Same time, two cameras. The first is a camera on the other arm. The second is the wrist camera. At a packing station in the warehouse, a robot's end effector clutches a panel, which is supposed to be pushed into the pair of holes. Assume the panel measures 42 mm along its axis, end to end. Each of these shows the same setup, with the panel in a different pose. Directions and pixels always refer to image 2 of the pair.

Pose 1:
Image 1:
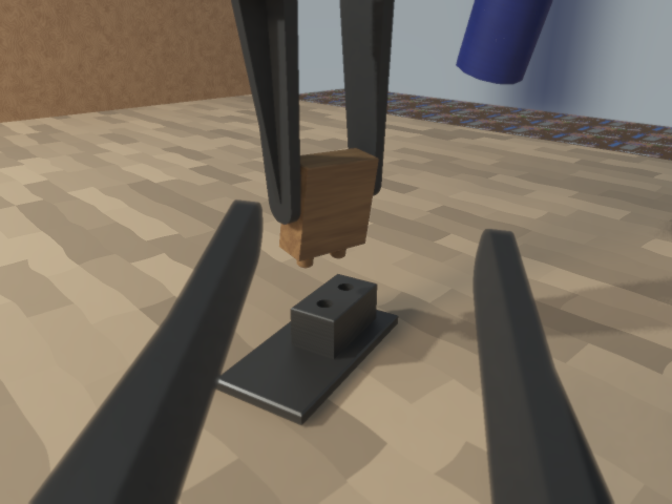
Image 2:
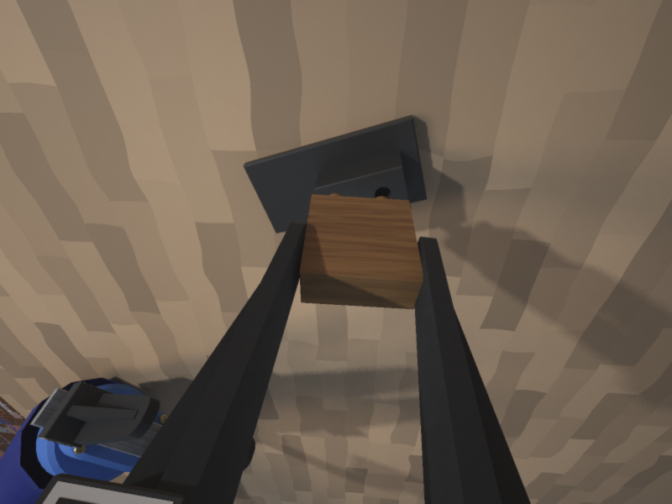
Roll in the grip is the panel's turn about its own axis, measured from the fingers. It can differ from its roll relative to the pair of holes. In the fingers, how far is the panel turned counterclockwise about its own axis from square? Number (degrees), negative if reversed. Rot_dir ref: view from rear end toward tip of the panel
-1
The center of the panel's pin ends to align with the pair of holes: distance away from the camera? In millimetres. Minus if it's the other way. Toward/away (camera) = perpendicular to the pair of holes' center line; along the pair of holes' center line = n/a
6.5
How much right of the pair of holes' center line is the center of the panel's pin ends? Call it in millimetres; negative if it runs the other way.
-1.8

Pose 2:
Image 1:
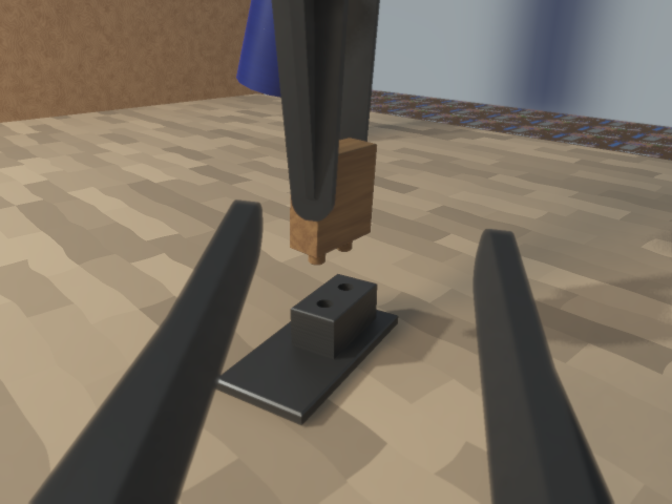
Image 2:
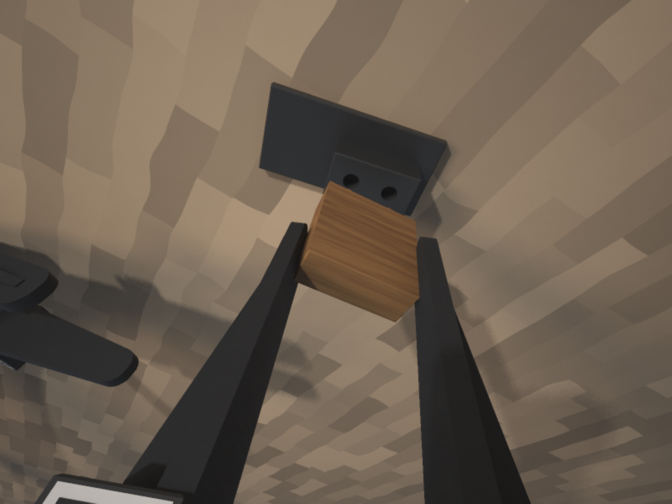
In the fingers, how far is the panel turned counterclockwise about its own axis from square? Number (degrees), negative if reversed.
-22
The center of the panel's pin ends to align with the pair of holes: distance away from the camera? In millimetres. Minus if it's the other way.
1.9
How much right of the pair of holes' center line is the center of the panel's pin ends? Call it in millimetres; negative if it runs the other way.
-0.7

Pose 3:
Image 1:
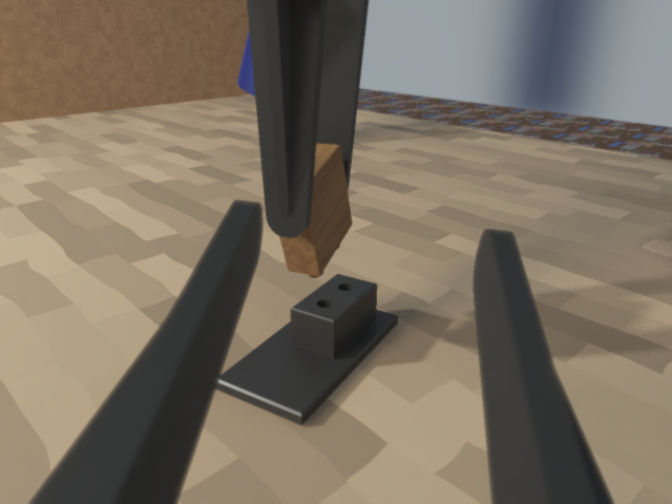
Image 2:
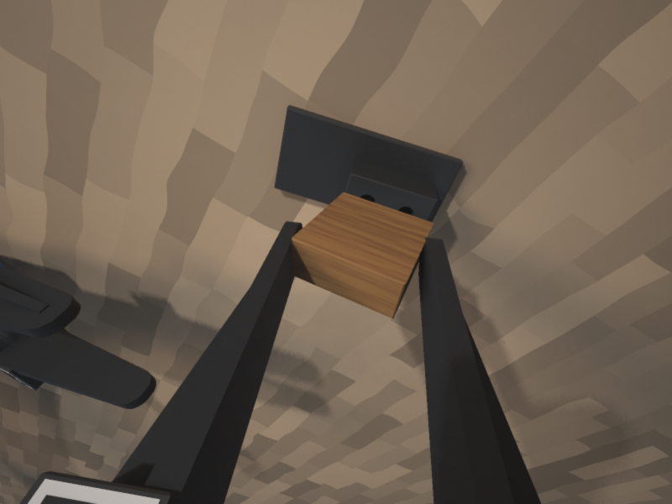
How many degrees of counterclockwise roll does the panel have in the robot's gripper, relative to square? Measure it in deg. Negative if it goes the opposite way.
-5
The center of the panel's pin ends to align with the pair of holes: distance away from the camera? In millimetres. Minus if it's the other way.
4.9
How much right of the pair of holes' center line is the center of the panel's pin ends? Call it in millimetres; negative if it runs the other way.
1.0
